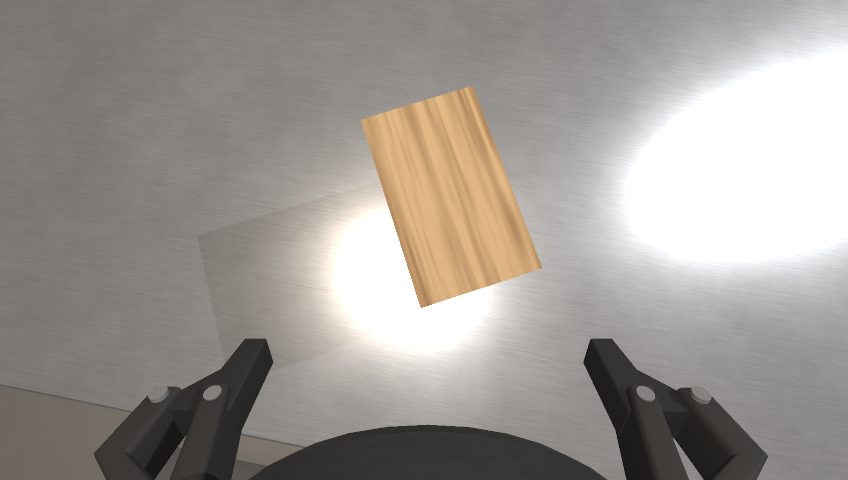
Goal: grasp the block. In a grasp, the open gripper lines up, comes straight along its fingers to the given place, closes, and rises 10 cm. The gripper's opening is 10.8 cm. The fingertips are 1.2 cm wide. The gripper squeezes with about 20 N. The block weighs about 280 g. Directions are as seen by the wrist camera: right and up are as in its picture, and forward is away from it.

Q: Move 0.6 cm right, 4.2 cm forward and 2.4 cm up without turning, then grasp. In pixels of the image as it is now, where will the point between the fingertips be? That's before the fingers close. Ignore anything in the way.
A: [439, 271]

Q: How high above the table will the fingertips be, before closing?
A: 8.5 cm

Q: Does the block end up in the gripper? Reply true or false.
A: true

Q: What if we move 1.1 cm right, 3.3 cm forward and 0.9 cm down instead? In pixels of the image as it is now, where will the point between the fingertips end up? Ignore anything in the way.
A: [452, 348]

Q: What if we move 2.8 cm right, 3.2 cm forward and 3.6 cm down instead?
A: [491, 412]
